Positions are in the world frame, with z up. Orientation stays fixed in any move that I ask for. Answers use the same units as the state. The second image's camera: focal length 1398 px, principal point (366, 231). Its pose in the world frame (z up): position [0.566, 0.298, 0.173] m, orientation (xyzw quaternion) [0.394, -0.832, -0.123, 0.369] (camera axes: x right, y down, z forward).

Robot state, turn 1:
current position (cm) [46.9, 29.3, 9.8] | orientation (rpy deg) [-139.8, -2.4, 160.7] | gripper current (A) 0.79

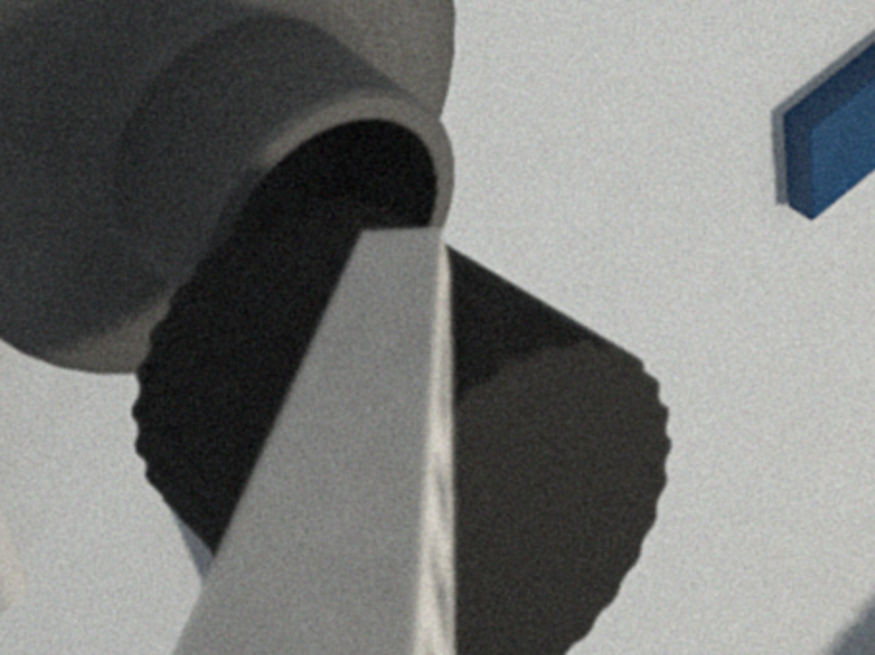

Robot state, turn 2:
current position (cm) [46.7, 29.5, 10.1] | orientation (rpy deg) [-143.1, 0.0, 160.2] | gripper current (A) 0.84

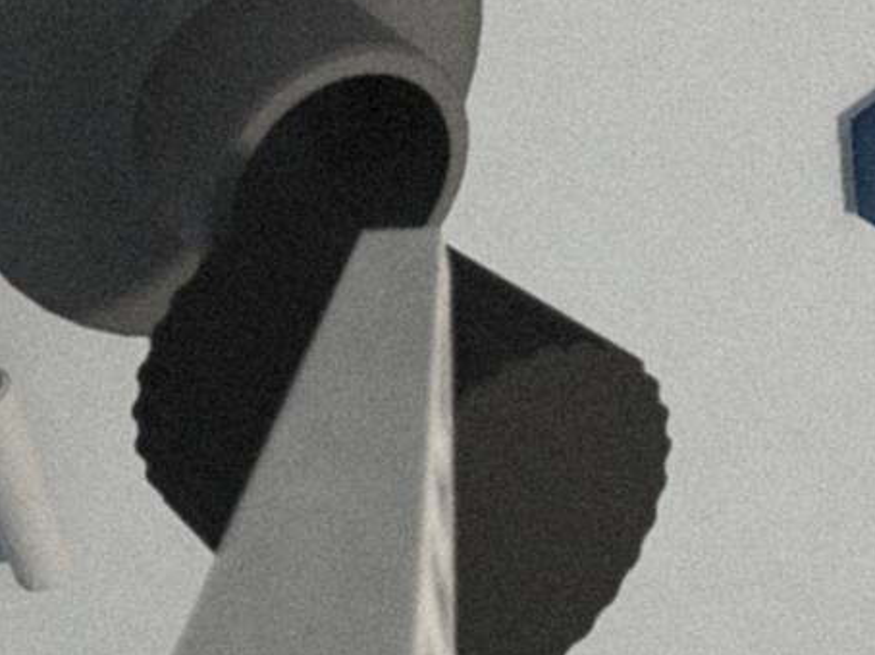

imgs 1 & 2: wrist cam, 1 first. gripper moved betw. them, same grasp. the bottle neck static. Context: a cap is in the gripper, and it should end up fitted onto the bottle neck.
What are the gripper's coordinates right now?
[46.7, 29.5, 10.1]

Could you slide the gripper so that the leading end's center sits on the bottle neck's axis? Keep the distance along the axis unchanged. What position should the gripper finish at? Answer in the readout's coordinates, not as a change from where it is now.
[47.6, 28.0, 10.1]
